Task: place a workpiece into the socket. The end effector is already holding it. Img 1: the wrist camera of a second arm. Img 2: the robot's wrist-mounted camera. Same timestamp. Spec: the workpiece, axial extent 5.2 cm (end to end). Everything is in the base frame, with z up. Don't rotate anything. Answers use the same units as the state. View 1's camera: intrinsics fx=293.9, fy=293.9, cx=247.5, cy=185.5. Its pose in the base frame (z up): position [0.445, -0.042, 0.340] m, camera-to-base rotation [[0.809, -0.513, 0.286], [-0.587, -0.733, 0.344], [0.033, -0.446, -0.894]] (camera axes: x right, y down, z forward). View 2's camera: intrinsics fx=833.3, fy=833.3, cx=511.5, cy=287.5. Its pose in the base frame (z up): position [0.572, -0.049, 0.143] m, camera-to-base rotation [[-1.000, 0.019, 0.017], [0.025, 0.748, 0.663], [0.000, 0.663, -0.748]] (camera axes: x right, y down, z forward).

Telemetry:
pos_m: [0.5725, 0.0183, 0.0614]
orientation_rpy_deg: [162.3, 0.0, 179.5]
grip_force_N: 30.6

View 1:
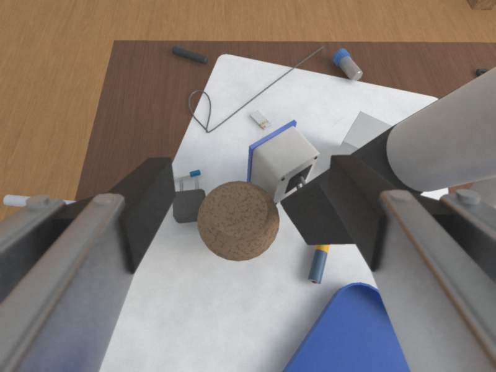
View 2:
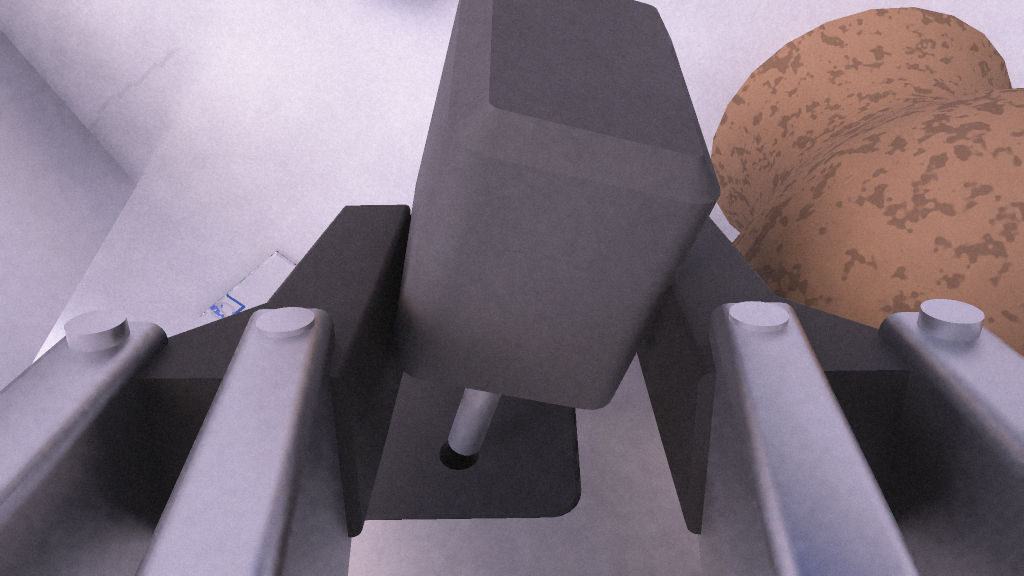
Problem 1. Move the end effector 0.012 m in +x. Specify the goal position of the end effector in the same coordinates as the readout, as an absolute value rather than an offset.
[0.5845, 0.0183, 0.0614]
